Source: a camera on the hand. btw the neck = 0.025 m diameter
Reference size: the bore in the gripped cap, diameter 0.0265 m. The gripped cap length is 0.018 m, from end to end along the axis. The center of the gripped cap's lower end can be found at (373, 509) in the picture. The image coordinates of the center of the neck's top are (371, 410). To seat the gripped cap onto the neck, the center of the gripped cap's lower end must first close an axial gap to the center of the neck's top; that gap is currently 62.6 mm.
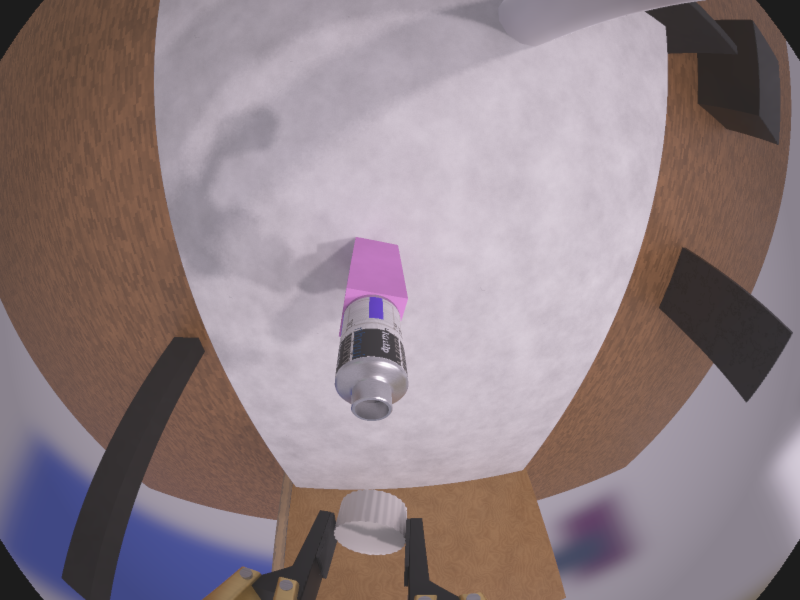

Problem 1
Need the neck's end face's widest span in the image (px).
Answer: 40 px
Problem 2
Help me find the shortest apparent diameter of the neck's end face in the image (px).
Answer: 23 px
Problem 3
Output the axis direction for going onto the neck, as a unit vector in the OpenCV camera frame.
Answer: [-0.07, -0.53, 0.84]
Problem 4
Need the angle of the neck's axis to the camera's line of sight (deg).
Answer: 53.9°
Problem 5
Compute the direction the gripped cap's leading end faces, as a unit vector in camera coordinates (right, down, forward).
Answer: [0.04, -0.21, 0.98]
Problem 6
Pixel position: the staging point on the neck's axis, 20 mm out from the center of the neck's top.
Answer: (372, 438)
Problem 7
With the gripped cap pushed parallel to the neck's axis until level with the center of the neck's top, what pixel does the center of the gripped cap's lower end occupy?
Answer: (371, 408)
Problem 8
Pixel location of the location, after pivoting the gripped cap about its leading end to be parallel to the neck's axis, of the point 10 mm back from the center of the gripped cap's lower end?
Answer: (374, 528)
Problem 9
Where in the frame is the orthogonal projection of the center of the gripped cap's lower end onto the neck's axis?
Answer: (374, 510)
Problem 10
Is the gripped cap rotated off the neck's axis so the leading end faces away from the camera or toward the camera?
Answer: away
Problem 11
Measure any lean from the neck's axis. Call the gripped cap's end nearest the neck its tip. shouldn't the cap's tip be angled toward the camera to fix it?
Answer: yes
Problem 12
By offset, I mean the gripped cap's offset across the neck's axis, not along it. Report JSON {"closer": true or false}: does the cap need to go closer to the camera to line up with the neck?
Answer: {"closer": false}
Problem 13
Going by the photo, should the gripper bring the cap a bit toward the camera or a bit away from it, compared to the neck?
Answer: A bit away from the camera, 2 mm.
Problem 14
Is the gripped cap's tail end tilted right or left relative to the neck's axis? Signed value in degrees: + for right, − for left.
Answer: -7.7
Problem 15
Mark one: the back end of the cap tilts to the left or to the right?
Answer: left
